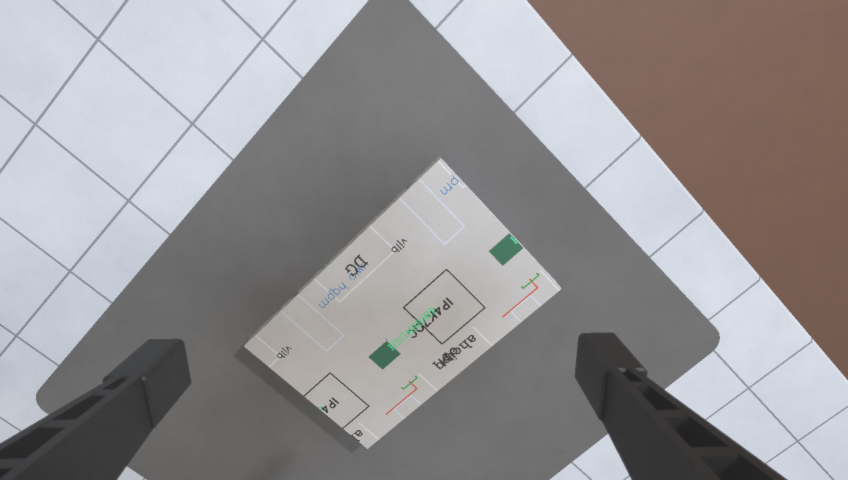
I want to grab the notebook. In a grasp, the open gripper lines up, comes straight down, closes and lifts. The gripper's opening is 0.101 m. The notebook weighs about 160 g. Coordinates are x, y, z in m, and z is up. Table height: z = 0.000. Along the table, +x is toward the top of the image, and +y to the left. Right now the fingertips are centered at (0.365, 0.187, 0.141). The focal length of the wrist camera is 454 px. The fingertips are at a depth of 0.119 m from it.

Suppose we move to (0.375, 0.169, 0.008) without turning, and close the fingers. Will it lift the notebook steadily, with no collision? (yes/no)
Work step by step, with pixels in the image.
Open fingertips: (341, 211) and (529, 208)
Their height above the table: 0.008 m
Way in: clear.
The fingers overlap it by 0.005 m from their tips.
They meet a corner or a slope.
That's too steep for friction to hold.
Answer: no

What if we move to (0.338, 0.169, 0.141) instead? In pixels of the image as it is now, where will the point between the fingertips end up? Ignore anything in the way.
(453, 445)

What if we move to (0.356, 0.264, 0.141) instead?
(93, 391)
